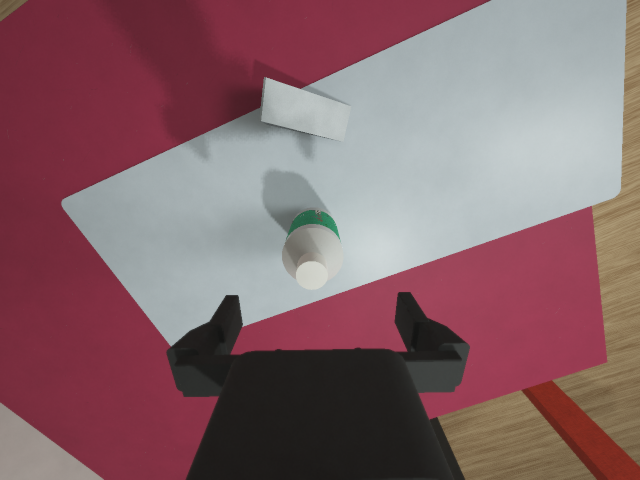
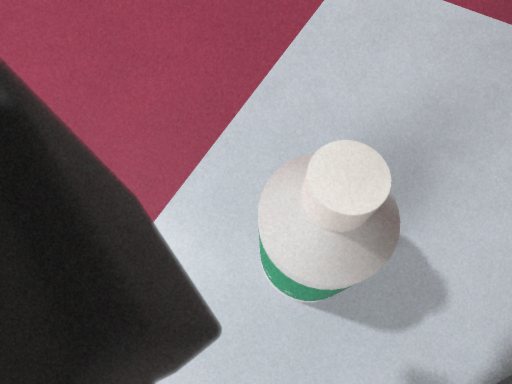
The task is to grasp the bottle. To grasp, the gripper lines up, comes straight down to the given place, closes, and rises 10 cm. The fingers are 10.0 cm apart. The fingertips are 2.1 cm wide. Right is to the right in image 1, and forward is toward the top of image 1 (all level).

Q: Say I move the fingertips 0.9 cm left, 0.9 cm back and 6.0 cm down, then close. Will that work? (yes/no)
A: yes

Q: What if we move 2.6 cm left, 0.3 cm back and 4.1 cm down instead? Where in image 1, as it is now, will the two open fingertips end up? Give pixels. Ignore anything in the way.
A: [224, 281] and [348, 279]

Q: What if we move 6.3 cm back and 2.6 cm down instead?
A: [258, 354] and [378, 352]
